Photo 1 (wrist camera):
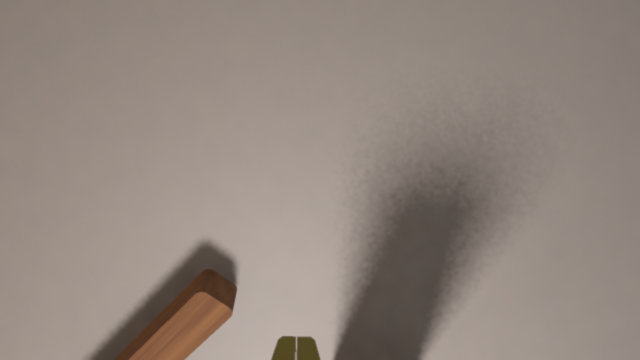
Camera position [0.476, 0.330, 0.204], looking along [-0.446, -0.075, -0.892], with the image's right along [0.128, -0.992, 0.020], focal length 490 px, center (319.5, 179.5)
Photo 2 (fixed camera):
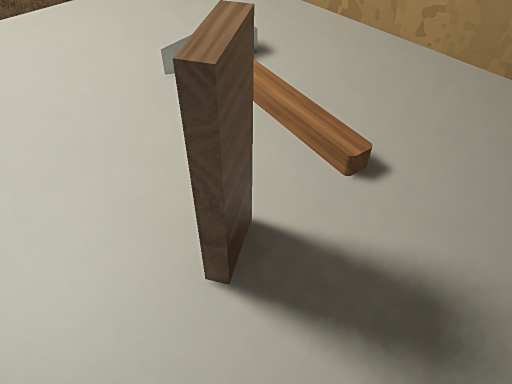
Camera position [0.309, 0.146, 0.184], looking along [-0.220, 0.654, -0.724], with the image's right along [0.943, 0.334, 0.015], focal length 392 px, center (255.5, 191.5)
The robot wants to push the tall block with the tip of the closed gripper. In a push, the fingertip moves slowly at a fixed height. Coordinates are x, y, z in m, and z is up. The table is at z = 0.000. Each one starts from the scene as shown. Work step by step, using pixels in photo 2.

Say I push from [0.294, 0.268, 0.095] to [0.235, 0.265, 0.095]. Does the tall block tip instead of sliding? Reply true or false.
Center of mass: [225, 165]
Path: [325, 125] to [180, 98]
The push is 0.095 m up, and the edge of the base is 0.007 m past the center of mass.
Tipping takes table friction over about 0.1, and most tables have more.
Answer: true

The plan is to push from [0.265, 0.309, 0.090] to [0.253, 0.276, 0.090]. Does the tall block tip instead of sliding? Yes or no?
Center of mass: [225, 165]
Path: [281, 70] to [231, 101]
The push is 0.090 m up, and the edge of the base is 0.022 m past the center of mass.
Tipping takes table friction over about 0.2, and most tables have more.
Answer: Yes
